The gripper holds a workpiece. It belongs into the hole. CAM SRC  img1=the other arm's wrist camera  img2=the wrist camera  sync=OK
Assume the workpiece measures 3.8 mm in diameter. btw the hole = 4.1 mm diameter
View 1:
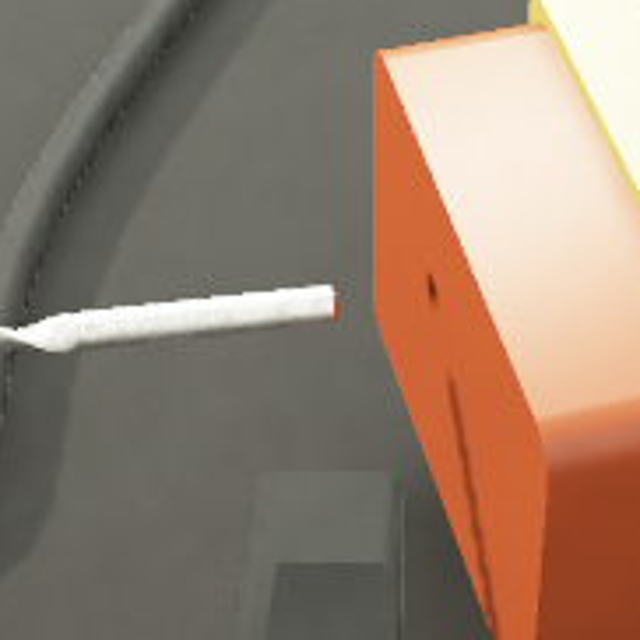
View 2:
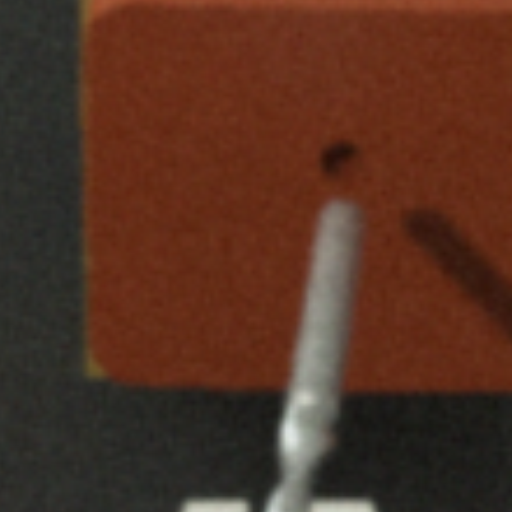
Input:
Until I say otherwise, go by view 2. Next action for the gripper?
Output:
Swing the workpiece's tail end 7 degrees right, pivoting on its leading end. Shift the workpiece 1.0 mm to the far side. Then guide it straight in.
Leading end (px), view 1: (335, 303)
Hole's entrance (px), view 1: (432, 292)
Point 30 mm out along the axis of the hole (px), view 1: (135, 353)
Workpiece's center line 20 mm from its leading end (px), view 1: (131, 326)
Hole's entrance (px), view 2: (342, 161)
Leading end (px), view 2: (343, 217)
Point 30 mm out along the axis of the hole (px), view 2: (354, 382)
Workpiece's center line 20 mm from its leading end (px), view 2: (319, 368)
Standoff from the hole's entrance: 10.0 mm
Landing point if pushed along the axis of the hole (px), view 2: (340, 152)
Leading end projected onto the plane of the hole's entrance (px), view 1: (432, 284)
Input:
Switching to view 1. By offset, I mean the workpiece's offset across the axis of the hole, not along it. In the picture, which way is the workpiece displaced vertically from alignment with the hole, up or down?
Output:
Up
